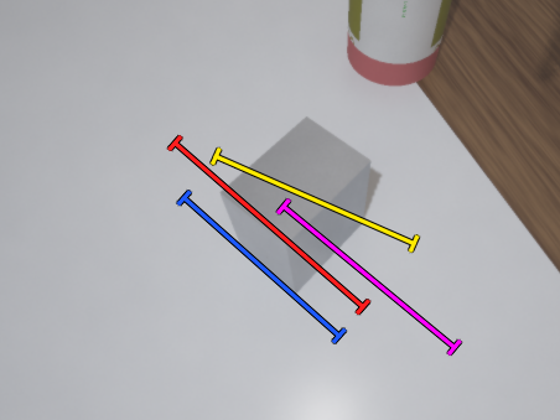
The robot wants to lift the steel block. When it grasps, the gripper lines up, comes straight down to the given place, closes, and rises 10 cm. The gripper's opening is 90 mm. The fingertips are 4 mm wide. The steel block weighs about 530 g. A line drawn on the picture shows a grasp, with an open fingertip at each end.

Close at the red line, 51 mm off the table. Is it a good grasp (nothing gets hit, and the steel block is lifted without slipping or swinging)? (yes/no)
no
